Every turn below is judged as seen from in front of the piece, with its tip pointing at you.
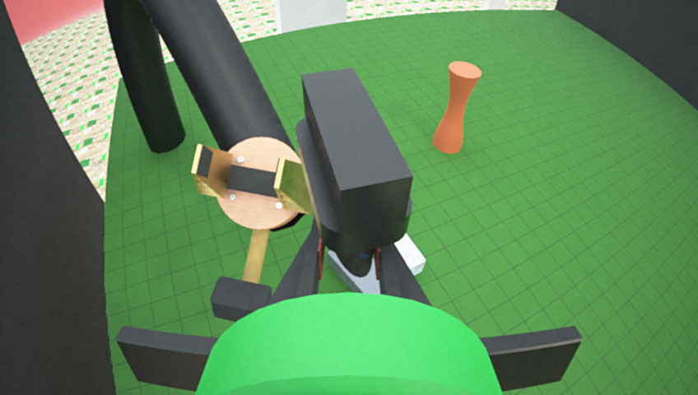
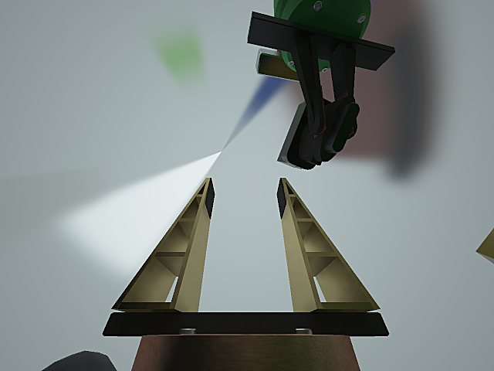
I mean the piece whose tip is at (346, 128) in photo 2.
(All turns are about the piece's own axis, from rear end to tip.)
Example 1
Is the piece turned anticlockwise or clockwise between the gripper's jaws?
Clockwise
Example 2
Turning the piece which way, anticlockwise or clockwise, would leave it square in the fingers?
Anticlockwise
